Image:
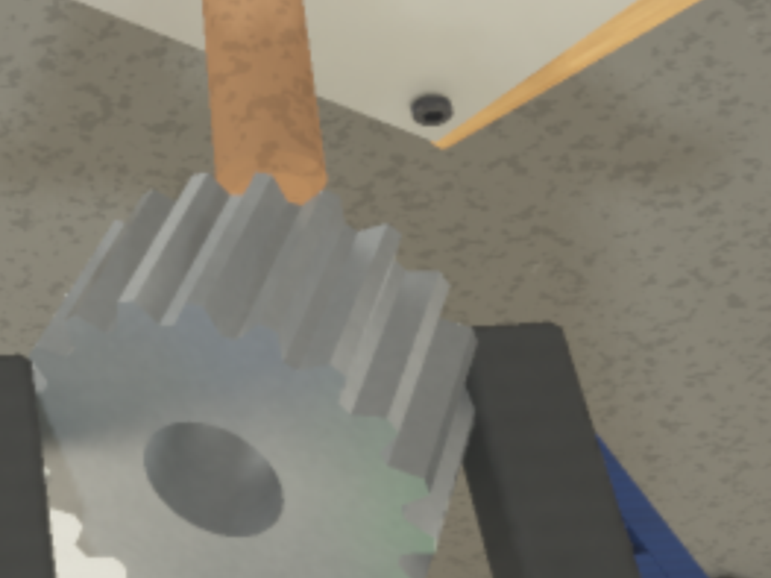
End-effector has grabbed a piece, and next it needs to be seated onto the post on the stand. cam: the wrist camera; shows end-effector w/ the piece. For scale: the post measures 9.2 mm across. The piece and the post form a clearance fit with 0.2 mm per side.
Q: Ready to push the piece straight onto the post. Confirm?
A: Not yet. Tilt the piece's back end 20 degrees right and 23 degrees away from the camera, pivoting on its leading end. Move the piece 0.8 mm right and 8.9 mm away from the camera. Then push it straight on.
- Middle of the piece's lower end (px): (277, 338)
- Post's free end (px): (272, 194)
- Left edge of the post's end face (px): (232, 197)
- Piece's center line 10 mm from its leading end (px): (235, 428)
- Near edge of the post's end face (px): (270, 172)
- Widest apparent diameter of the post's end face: 80 px
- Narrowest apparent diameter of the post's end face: 43 px
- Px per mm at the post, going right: 12.1
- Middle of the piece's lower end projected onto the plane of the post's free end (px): (256, 135)
